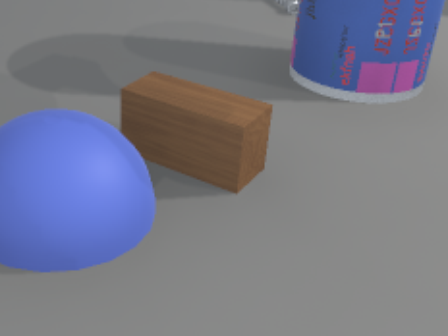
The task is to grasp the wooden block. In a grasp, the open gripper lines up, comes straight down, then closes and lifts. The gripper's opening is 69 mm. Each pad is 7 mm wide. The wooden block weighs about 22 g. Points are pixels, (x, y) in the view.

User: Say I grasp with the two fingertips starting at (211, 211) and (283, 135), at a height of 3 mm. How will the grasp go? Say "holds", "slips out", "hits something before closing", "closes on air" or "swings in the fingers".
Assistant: holds
